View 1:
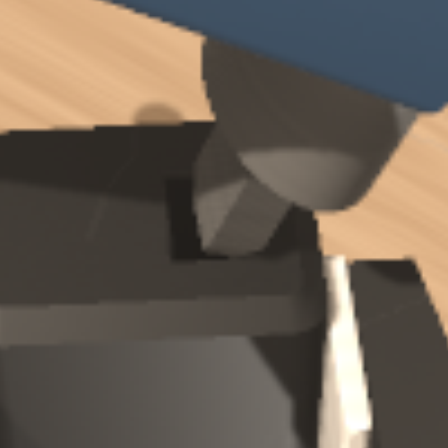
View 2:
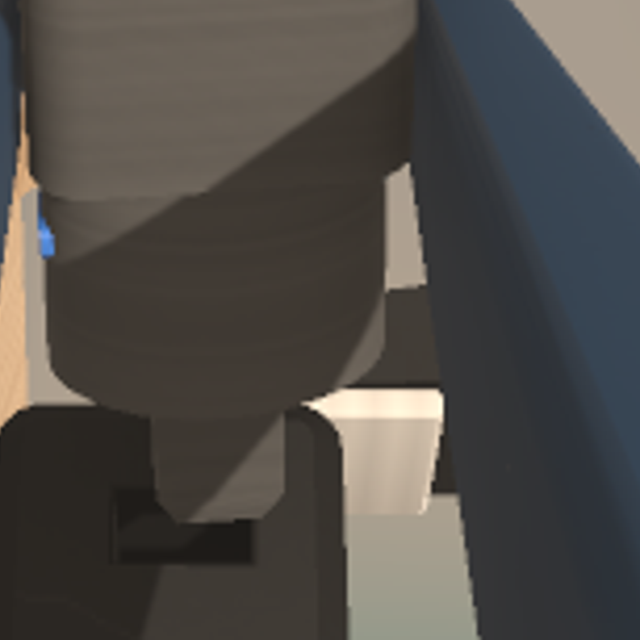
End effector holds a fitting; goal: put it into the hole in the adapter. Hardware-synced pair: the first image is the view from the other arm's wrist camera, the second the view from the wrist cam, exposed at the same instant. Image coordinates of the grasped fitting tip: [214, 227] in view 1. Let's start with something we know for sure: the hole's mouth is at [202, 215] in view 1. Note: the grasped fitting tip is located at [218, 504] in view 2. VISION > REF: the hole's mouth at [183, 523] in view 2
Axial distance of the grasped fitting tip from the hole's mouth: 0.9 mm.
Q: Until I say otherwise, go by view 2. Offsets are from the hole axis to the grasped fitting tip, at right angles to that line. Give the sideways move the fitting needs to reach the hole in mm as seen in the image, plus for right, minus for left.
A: -2 mm

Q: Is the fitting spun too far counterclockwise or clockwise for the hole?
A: Counterclockwise

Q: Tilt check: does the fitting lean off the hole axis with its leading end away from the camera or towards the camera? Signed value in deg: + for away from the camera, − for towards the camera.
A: -23

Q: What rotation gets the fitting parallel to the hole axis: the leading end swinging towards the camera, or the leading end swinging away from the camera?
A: away

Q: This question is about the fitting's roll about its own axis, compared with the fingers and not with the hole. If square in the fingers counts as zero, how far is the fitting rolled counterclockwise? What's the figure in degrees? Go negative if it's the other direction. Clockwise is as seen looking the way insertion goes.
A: +5

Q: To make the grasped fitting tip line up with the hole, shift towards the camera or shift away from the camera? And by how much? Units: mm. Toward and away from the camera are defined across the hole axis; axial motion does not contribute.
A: towards, 1 mm

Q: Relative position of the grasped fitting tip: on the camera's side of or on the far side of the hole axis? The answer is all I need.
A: far side
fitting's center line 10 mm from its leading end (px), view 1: [269, 134]
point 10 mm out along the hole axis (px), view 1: [201, 118]
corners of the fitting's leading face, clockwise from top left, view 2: [175, 492], [258, 486], [262, 517], [178, 524]
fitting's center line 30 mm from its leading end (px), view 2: [213, 119]
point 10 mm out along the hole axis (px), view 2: [182, 457]
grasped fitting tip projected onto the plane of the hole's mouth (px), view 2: [218, 510]
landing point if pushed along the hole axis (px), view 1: [214, 236]

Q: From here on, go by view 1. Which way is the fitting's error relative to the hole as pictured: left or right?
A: Right

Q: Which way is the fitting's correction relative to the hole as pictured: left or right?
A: Left
